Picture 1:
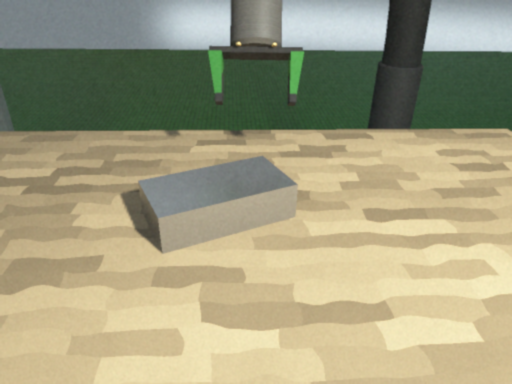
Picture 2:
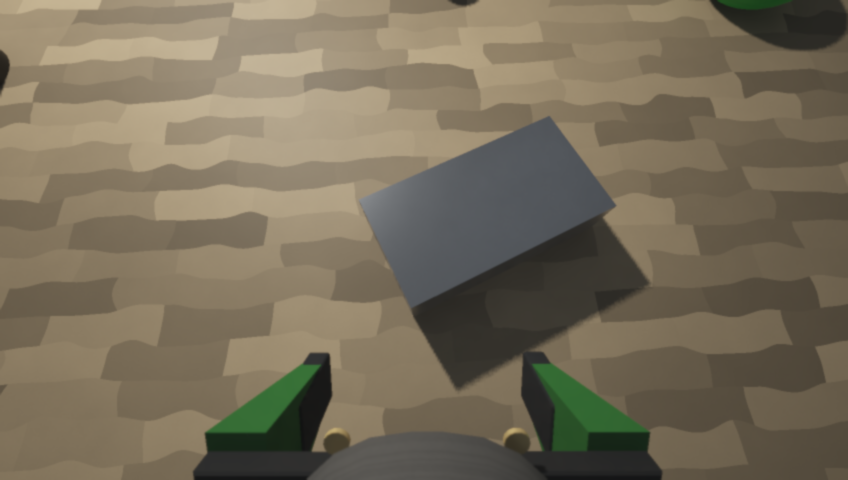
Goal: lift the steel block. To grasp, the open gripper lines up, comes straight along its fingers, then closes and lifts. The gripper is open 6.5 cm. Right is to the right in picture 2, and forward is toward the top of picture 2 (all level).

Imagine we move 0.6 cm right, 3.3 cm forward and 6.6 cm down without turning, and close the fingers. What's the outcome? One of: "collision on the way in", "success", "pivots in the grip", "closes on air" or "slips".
slips
